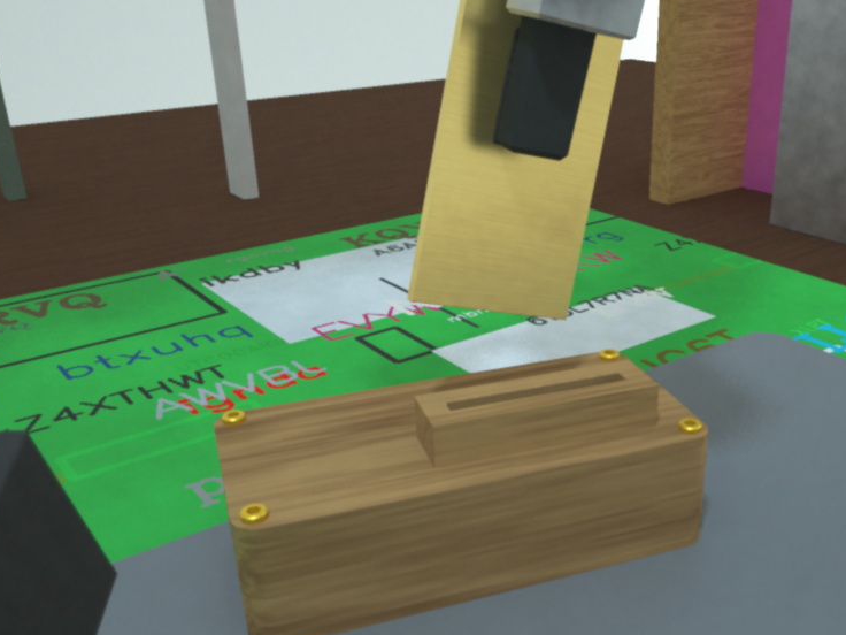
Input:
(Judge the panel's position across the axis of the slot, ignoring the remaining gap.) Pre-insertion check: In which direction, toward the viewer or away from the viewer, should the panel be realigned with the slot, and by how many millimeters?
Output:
Toward the viewer, 15.3 mm
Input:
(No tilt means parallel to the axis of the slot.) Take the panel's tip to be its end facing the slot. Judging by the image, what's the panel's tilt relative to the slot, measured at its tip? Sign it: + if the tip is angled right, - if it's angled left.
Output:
-12°
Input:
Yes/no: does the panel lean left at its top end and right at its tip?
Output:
no
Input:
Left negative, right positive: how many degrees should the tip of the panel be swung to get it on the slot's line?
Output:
12°
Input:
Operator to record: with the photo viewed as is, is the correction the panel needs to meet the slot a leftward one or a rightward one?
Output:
Rightward
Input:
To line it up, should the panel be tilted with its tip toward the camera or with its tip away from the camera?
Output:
Tilt it 14° with its tip away from the camera.
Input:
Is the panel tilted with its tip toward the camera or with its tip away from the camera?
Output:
It's tilted 14° with its tip toward the camera.
